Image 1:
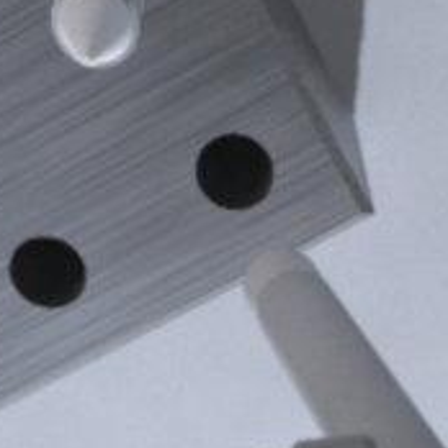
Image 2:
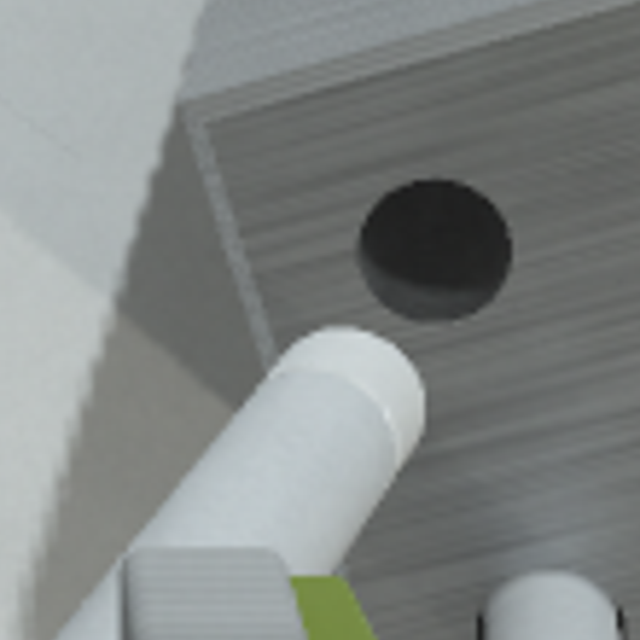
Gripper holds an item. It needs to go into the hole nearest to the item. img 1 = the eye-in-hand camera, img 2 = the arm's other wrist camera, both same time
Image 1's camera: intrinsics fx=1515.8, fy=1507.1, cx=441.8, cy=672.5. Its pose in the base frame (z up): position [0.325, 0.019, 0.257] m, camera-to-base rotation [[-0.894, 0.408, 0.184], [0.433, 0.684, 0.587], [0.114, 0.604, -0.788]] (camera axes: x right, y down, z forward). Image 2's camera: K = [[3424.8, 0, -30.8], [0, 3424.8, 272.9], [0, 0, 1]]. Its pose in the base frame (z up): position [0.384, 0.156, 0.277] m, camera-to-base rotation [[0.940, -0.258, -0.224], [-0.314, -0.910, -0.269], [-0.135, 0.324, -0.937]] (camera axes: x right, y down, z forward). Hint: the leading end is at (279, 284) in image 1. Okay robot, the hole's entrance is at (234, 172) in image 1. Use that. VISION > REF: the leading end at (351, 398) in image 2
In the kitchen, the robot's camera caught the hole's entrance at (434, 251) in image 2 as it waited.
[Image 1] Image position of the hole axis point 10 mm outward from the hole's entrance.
(235, 198)
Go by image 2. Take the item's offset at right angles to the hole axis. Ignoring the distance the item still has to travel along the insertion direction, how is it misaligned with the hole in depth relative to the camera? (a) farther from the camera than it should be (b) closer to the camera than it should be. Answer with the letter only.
b
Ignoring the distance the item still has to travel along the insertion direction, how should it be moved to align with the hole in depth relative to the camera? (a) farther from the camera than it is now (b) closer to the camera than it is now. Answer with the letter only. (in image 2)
a
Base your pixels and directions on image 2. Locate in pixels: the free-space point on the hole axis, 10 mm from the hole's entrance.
(433, 298)
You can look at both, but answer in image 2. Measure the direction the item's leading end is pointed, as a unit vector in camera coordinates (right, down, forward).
[0.34, -0.30, 0.89]
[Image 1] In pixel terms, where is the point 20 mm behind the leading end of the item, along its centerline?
(322, 350)
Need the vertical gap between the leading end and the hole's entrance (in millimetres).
35.4
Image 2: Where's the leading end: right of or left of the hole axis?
Left
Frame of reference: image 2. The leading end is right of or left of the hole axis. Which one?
Left
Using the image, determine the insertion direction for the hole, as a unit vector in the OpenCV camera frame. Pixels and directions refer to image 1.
[-0.11, -0.60, 0.79]
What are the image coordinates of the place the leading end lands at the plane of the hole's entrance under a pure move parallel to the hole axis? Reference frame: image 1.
(272, 182)
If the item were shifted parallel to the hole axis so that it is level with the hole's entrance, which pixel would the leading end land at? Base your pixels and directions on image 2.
(366, 218)
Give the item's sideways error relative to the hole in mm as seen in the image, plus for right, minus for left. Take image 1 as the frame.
+5.1 mm
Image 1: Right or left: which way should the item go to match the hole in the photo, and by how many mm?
Left, 5.1 mm
